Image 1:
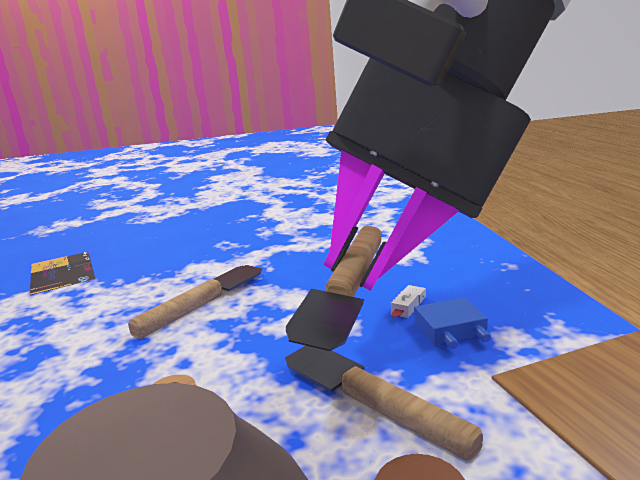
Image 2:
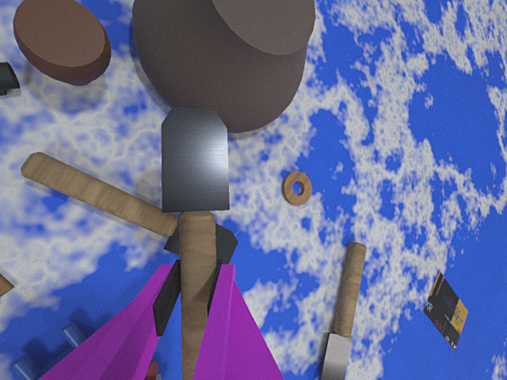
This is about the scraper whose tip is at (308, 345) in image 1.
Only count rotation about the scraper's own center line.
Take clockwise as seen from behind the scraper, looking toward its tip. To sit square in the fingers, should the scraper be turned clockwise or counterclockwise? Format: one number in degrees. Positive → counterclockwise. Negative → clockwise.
19
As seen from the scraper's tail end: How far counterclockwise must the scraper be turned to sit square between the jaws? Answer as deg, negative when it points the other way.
19
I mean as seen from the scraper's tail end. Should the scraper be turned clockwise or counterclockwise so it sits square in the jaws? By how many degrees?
19° counterclockwise
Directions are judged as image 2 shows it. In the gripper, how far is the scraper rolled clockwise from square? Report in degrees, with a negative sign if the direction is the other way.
19
